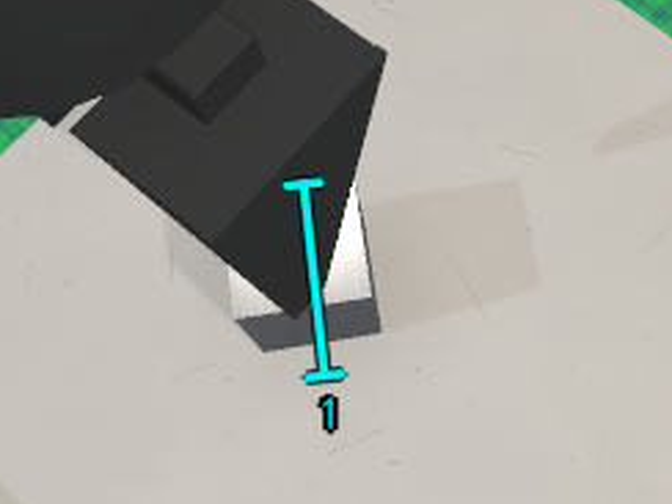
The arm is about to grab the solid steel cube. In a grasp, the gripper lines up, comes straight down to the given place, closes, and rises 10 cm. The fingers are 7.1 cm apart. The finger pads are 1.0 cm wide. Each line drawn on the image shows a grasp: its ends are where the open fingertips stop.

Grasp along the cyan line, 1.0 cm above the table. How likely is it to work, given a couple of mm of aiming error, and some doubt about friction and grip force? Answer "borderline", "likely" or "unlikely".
likely
